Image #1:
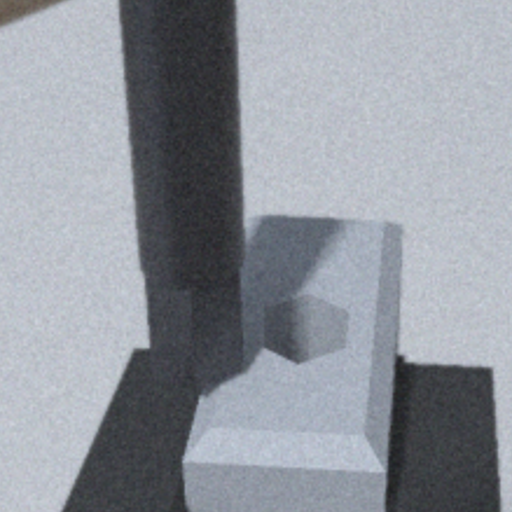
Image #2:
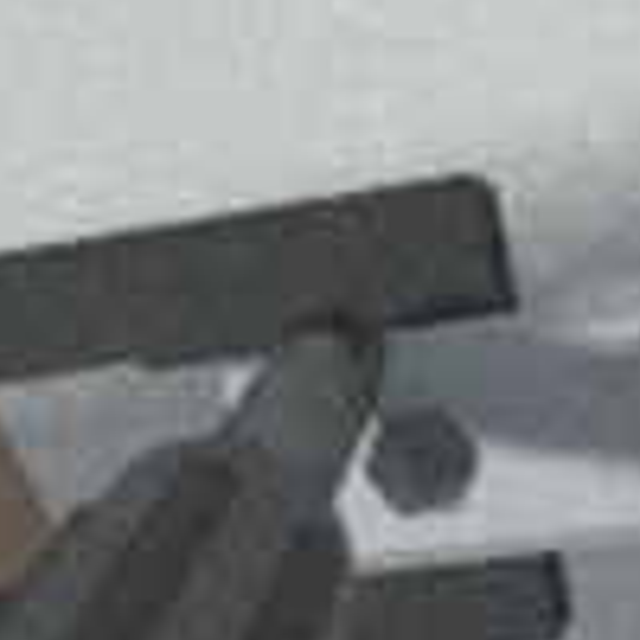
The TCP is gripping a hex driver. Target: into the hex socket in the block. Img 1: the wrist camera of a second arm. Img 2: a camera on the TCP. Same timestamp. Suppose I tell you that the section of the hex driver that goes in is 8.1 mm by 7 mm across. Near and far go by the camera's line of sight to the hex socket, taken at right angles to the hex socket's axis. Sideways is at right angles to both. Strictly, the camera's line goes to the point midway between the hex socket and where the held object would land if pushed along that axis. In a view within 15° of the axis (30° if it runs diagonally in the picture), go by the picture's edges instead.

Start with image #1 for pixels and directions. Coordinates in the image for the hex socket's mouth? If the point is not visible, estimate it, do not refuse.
(303, 327)
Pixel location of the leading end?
(198, 360)
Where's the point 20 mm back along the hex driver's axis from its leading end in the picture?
(186, 144)
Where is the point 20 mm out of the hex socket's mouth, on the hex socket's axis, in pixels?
(301, 125)
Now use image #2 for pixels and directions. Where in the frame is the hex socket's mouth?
(421, 462)
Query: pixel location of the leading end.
(333, 359)
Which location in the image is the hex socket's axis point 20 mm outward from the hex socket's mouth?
(375, 550)
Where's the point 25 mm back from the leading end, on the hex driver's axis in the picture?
(283, 452)
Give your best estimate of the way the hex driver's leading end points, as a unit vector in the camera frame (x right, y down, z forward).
[0.17, -0.12, 0.98]
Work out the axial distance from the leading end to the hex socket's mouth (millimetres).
0
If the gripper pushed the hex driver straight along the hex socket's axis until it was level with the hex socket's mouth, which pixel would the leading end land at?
(334, 358)
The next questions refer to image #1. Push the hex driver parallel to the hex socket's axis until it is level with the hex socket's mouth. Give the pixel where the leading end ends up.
(198, 362)
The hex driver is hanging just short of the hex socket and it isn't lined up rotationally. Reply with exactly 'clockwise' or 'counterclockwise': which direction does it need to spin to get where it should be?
clockwise
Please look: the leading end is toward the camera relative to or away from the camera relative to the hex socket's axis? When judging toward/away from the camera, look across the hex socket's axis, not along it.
toward
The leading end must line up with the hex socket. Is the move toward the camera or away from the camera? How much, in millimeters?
3 mm away
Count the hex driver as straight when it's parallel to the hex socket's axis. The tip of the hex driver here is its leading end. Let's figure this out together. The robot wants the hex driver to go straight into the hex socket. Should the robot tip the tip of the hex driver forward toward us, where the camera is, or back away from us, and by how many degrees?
Back away from us, 3 degrees.
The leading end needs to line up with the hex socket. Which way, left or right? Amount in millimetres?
9 mm right
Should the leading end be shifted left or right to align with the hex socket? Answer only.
right
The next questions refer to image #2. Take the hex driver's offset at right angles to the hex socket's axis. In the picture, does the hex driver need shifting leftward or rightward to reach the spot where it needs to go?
It needs shifting rightward.
